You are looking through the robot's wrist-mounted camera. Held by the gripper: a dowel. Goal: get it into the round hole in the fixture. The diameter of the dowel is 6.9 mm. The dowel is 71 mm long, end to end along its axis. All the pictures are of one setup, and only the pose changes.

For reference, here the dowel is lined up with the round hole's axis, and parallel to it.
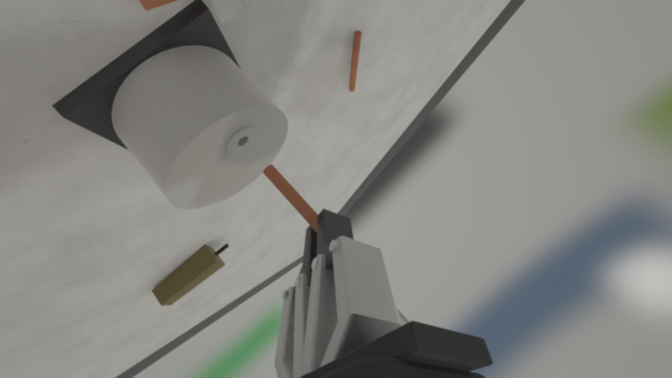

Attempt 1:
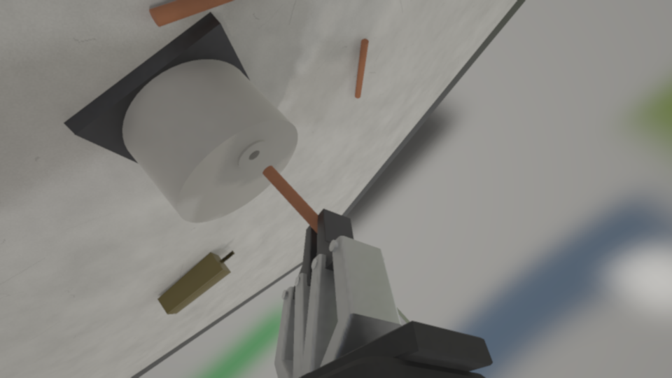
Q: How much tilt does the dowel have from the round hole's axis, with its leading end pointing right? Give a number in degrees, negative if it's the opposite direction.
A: 0
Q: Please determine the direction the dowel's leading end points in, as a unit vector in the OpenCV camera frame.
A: [-0.68, -0.71, 0.19]
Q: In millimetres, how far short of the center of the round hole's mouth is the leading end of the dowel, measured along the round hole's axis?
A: 11.7 mm

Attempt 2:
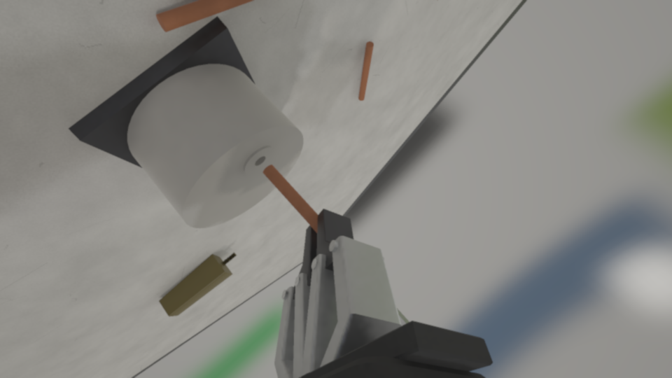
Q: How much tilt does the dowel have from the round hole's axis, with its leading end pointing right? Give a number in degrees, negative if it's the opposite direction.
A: 0
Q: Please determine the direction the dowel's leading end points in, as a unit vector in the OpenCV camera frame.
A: [-0.67, -0.71, 0.18]
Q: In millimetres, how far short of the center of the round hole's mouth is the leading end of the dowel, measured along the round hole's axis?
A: 6.5 mm
